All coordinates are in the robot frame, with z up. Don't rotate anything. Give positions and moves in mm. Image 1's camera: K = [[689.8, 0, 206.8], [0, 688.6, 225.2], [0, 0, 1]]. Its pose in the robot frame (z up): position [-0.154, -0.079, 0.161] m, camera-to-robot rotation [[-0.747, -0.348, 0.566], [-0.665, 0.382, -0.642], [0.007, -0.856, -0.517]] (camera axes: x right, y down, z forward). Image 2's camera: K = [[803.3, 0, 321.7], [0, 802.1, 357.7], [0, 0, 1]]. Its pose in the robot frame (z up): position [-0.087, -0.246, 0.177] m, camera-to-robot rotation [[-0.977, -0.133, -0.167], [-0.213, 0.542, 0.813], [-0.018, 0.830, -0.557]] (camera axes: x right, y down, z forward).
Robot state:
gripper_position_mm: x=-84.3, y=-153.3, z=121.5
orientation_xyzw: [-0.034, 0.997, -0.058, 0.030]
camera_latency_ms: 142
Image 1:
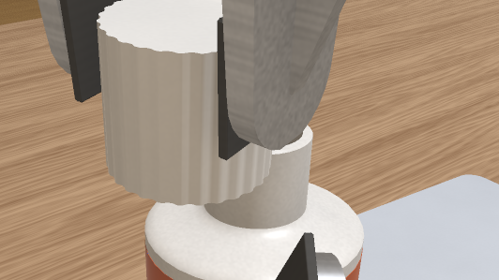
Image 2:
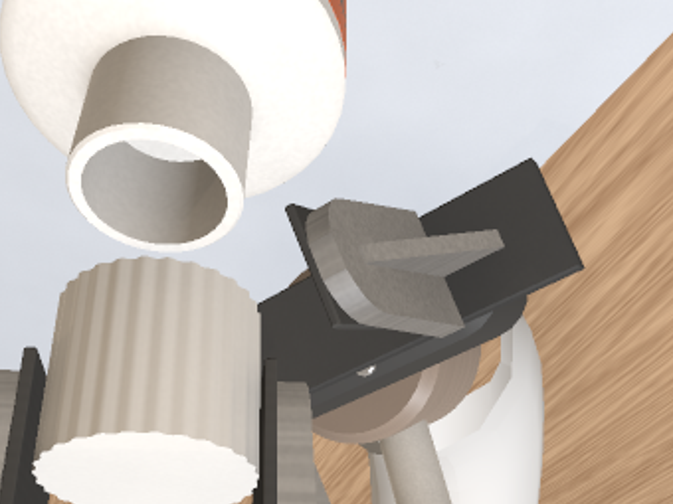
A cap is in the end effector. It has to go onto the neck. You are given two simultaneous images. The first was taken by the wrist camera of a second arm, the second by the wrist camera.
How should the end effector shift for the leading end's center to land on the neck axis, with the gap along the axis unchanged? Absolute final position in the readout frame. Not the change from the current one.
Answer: x=-82.3, y=-174.7, z=121.5
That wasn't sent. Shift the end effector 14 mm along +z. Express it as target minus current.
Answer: x=0.0, y=0.0, z=14.0
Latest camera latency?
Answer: 142 ms
